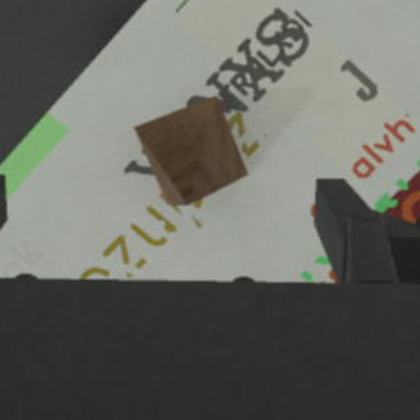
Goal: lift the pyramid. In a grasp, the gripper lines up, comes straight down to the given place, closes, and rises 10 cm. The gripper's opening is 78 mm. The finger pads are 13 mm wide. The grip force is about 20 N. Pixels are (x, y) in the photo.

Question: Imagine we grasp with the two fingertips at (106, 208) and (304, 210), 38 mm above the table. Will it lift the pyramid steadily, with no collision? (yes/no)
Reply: no
